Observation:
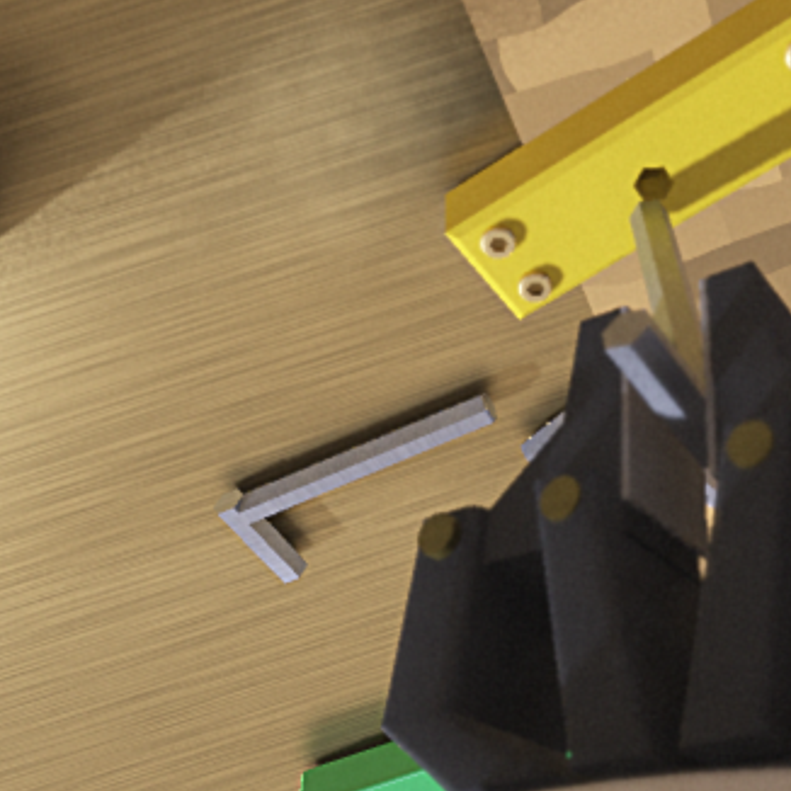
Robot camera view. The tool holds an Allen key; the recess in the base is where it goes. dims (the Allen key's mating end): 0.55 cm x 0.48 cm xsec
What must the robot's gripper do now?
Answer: Shift the Allen key 1.9 mm to the right and 3.4 mm toward the viewer. Then guide it straight in.
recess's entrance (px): (653,184)
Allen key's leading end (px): (648,215)
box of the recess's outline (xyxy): [633, 166, 673, 201]
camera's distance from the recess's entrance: 14.9 cm
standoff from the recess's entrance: 1.6 mm
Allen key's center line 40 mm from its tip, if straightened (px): (703,392)
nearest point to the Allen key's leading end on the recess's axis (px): (655,189)
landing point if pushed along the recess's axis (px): (647,209)
